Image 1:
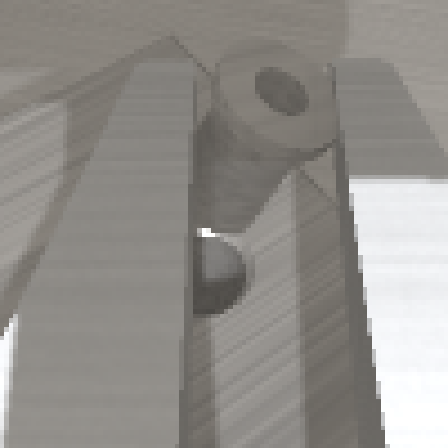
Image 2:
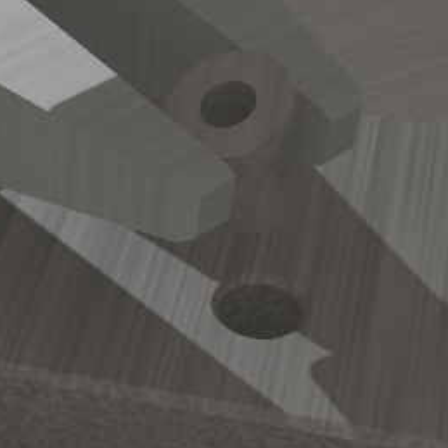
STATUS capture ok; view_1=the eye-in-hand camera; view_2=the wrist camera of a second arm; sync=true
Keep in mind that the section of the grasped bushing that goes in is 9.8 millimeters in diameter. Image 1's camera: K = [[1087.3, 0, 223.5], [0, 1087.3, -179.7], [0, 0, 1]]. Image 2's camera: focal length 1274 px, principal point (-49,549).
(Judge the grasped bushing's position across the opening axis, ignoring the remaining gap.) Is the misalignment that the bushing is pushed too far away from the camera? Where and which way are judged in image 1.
No
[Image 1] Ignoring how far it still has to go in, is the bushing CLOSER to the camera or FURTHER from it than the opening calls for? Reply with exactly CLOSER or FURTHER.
CLOSER
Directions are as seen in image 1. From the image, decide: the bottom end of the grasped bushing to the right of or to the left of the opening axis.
right
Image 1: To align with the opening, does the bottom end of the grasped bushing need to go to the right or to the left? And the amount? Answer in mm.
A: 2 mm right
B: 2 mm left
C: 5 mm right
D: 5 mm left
B
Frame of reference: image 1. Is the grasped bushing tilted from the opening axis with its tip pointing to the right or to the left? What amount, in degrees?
left, 25°
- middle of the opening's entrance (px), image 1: (201,268)
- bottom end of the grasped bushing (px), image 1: (214,193)
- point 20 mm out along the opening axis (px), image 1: (196,146)
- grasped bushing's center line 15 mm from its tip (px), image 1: (276,99)
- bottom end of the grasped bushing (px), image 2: (254,195)
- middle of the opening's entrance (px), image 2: (260,305)
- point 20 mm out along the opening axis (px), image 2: (287,167)
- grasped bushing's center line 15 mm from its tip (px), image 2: (230,111)
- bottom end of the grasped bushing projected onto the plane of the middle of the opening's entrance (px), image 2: (236,301)
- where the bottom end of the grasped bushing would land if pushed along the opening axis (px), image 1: (216,287)
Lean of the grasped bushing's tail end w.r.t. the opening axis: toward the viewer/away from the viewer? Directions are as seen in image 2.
toward
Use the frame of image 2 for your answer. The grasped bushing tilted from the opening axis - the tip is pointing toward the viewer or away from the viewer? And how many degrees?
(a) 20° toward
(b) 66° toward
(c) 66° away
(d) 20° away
d
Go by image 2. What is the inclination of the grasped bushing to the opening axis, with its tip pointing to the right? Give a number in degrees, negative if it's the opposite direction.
15
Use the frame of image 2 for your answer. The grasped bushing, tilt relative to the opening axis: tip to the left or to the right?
right
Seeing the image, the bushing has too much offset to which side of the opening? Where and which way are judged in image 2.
The left
